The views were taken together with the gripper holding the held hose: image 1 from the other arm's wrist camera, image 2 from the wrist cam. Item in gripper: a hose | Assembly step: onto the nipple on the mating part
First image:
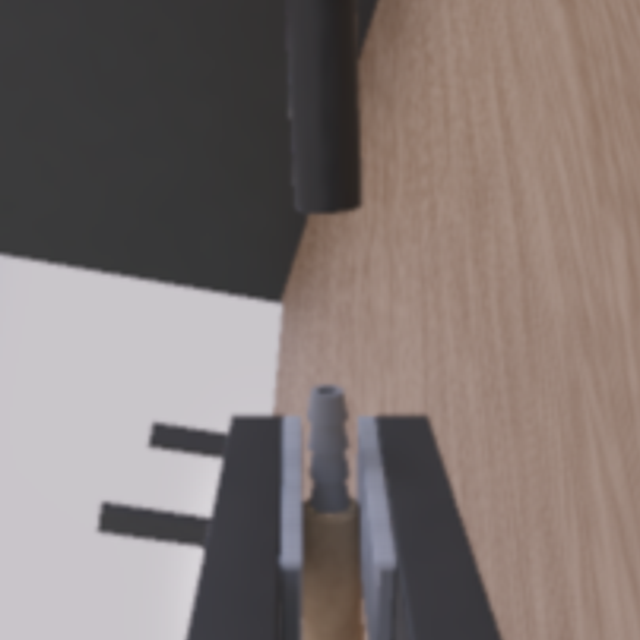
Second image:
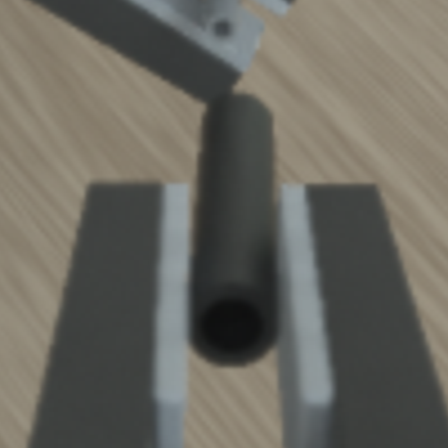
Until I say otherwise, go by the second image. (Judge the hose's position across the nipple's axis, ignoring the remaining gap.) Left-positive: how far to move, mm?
1.9 mm

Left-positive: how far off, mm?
-1.9 mm

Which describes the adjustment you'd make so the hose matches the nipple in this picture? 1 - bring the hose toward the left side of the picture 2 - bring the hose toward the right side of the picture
1

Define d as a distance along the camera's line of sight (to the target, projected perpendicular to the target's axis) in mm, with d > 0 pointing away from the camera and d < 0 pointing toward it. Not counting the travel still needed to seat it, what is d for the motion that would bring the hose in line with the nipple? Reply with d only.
-2.4

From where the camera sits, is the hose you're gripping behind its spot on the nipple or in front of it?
Behind

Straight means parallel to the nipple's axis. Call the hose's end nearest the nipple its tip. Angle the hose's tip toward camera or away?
toward

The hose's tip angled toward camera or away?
away
